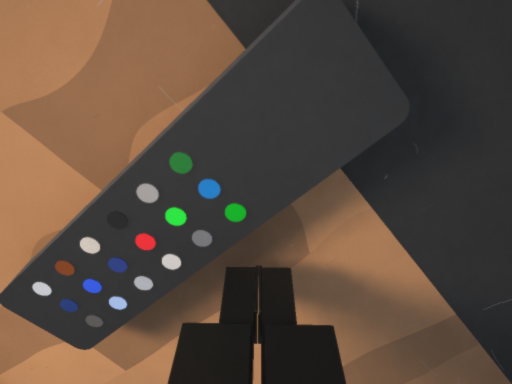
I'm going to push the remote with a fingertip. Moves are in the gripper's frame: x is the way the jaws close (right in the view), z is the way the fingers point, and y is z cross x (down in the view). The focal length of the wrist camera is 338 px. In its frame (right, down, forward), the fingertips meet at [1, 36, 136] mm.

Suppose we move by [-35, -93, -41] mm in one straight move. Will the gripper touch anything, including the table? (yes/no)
yes

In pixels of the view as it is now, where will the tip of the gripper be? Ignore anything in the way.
[48, 40]
